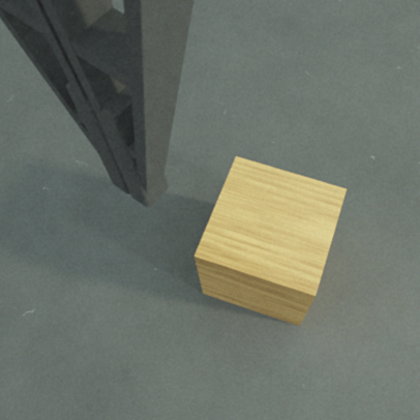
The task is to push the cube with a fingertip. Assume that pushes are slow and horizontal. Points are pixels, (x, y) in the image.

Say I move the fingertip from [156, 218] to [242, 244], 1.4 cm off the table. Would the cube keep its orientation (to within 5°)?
Yes.
